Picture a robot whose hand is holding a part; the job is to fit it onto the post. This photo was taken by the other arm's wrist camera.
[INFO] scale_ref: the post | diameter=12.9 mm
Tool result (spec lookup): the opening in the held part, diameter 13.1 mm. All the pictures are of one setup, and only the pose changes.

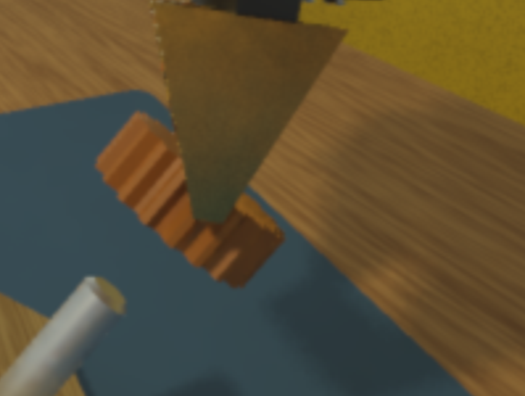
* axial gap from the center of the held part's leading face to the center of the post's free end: 22 mm

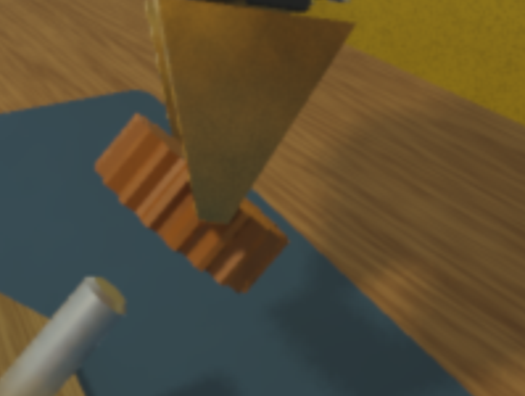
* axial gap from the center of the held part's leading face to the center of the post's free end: 22 mm

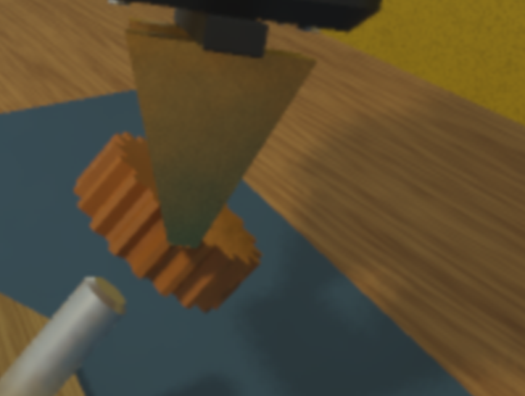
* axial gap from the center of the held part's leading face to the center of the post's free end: 15 mm

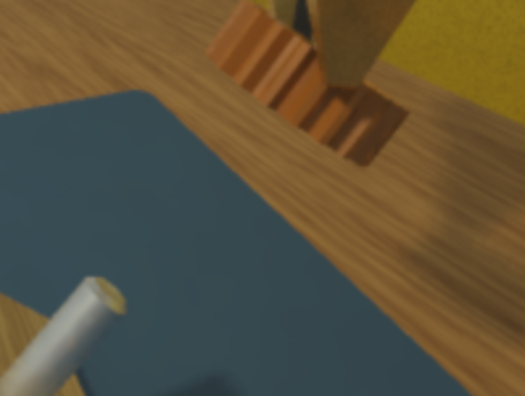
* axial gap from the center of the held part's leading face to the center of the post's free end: 61 mm

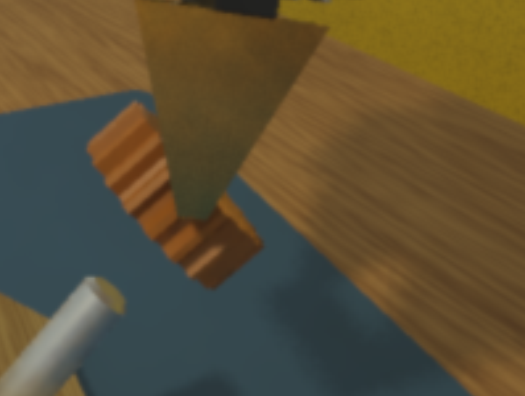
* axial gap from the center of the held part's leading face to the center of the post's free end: 21 mm
